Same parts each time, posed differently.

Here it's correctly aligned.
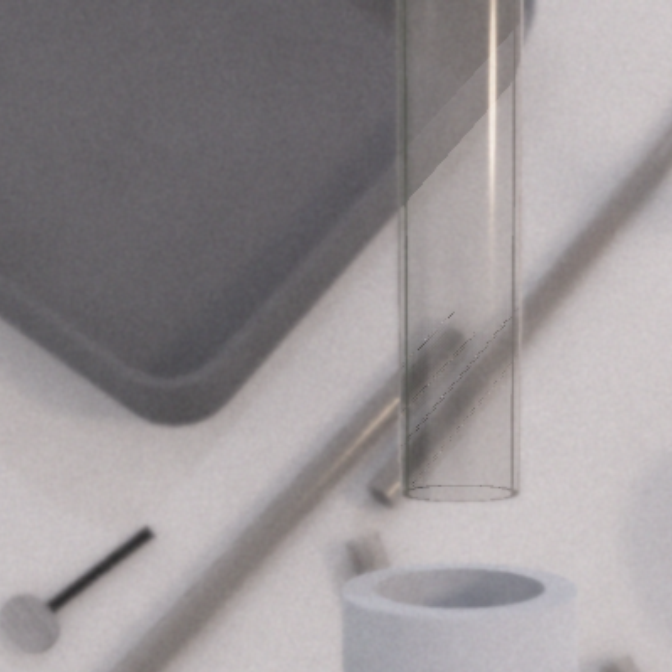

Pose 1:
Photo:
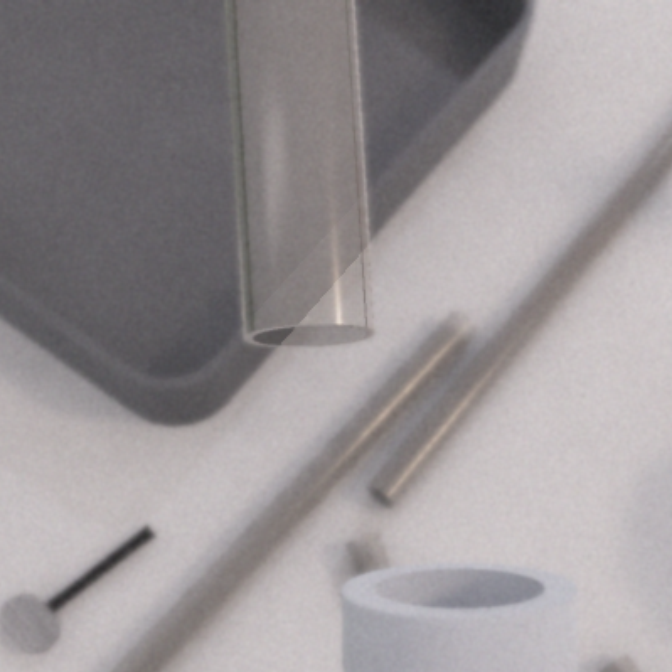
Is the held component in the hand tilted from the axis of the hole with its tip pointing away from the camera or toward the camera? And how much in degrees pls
9 deg toward
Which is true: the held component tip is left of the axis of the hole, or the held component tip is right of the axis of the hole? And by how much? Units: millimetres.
10 mm left
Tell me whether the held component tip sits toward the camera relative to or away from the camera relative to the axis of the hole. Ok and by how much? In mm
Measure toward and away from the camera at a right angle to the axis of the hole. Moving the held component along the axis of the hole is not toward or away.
3 mm toward
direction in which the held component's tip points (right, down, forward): [0.07, 1.00, -0.05]

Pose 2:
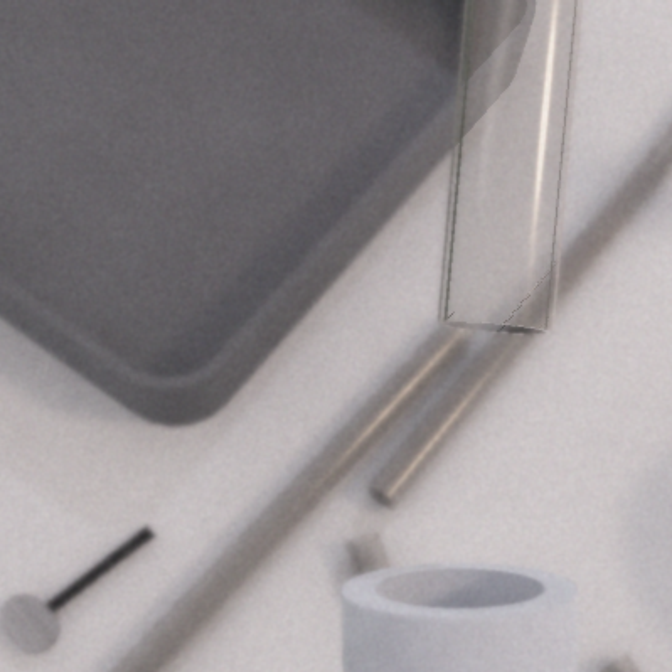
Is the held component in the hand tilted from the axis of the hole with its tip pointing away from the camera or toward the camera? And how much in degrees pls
3 deg toward
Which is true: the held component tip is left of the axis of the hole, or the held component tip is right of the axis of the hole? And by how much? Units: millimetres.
2 mm right
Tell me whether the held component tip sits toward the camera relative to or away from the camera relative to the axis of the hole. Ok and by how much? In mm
4 mm away
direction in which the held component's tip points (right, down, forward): [-0.09, 0.99, 0.05]

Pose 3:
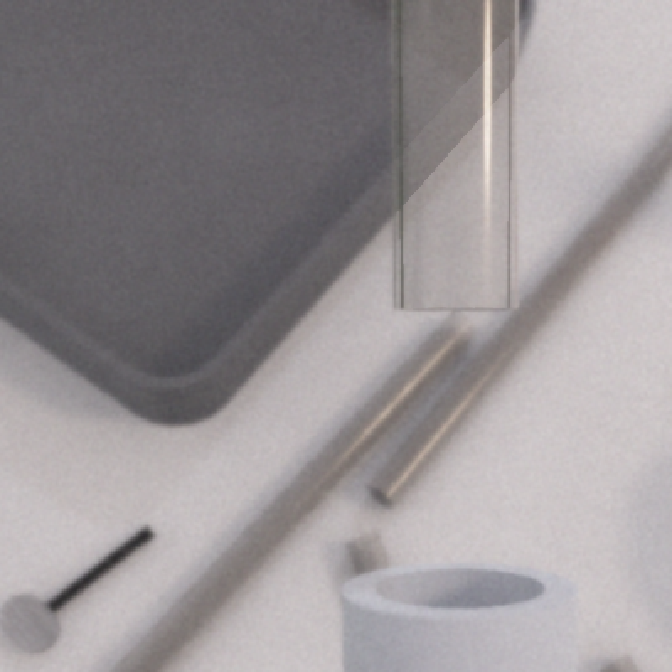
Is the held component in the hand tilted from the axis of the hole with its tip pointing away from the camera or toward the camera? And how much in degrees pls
0 deg
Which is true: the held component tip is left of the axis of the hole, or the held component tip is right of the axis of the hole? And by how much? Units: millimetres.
0 mm
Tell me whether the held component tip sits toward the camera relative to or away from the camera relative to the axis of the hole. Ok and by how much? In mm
0 mm
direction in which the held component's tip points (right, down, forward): [0.00, 0.99, 0.11]

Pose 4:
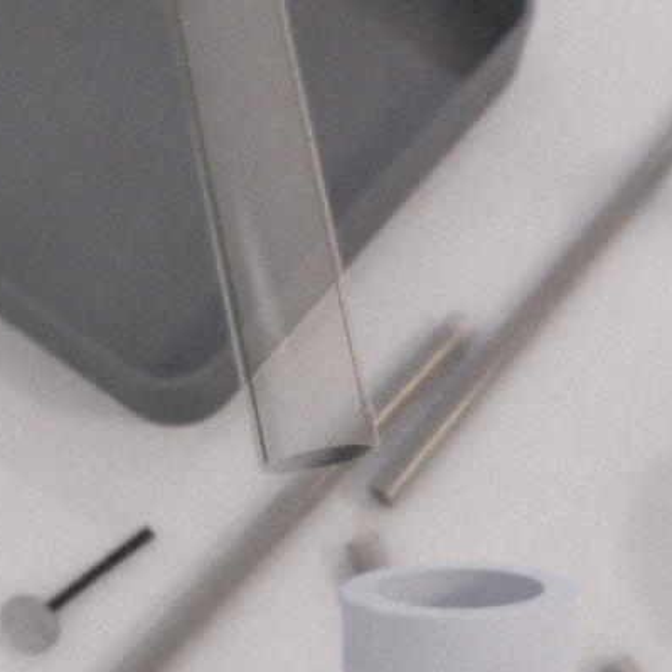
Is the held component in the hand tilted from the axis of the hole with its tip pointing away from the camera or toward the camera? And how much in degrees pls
16 deg toward
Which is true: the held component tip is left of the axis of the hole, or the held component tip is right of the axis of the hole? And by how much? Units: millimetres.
10 mm left
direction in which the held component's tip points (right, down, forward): [0.22, 0.96, -0.15]

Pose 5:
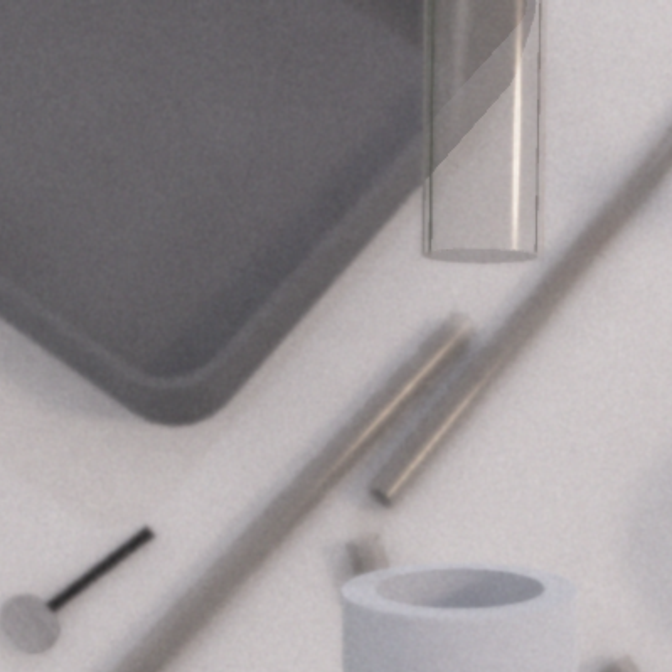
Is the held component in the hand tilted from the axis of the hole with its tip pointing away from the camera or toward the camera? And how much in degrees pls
2 deg toward
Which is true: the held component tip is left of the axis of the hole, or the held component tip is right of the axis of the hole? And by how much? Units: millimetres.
2 mm right
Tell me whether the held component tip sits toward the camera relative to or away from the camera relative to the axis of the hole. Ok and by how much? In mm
1 mm away
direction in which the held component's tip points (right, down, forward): [-0.01, 1.00, 0.06]

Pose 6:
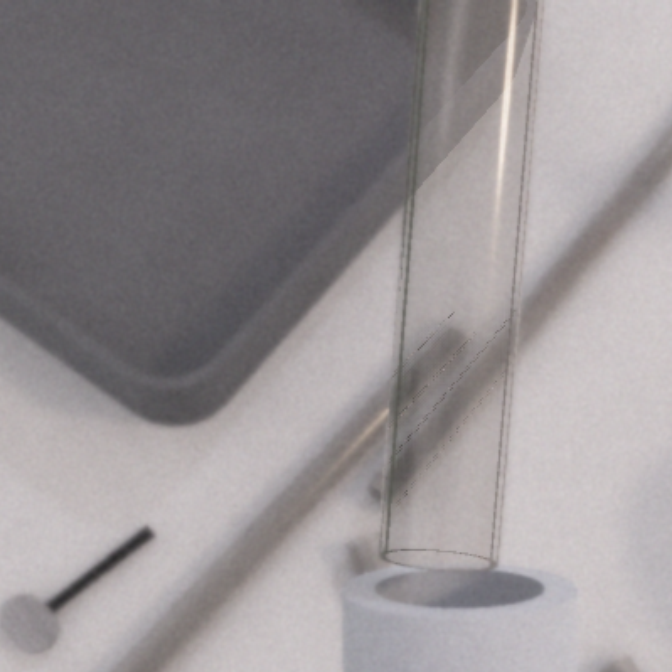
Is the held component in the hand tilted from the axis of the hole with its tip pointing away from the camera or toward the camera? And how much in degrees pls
2 deg toward
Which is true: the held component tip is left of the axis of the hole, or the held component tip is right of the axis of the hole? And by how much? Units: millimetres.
2 mm left
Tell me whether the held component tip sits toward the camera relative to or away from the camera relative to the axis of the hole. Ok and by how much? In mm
1 mm toward
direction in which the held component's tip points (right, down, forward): [-0.08, 0.99, 0.06]

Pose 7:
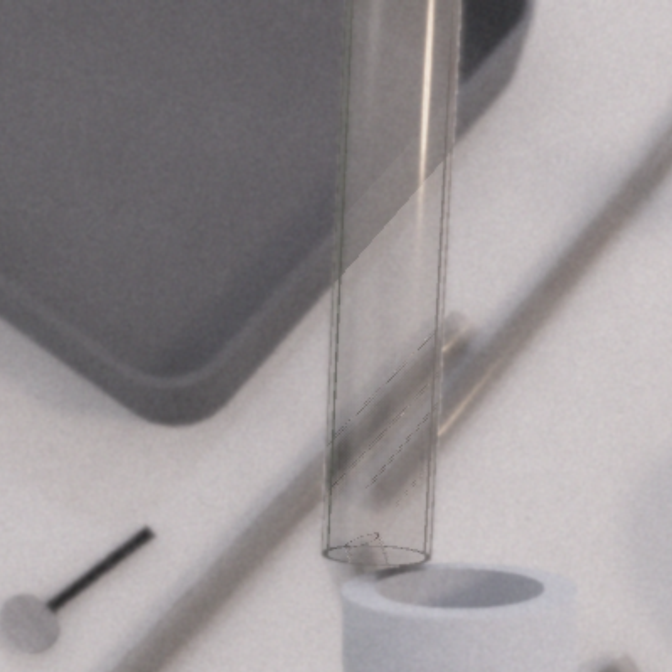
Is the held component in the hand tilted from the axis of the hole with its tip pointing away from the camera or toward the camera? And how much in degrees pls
1 deg toward
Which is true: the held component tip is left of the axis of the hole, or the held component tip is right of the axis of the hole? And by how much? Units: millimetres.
6 mm left
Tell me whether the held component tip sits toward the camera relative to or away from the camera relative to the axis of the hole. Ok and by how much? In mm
6 mm away
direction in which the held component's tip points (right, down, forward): [-0.05, 1.00, 0.08]
